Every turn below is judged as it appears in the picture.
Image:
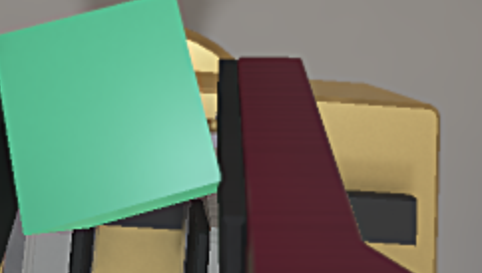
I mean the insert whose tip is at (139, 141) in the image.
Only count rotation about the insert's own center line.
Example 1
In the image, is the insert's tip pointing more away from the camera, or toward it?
away
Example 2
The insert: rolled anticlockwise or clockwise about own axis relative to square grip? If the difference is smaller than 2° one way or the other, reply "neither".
anticlockwise
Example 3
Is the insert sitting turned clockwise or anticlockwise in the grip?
anticlockwise
